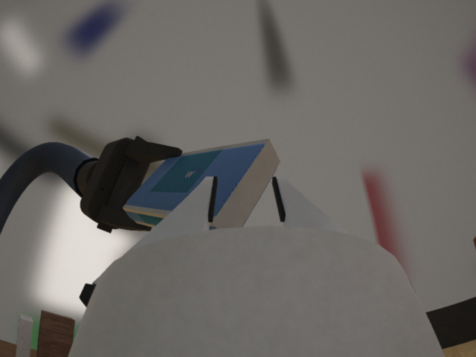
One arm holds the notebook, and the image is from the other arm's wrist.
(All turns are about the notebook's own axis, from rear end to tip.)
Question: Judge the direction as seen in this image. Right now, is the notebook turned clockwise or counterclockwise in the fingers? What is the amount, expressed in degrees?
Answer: clockwise, 22 degrees
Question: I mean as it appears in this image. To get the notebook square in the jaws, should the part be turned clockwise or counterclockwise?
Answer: counterclockwise
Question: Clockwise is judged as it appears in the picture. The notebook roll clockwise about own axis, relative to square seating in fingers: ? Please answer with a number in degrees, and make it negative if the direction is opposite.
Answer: 22
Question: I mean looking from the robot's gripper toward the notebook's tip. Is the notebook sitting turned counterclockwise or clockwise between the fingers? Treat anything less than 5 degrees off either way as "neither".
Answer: counterclockwise
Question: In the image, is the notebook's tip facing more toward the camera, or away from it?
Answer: toward
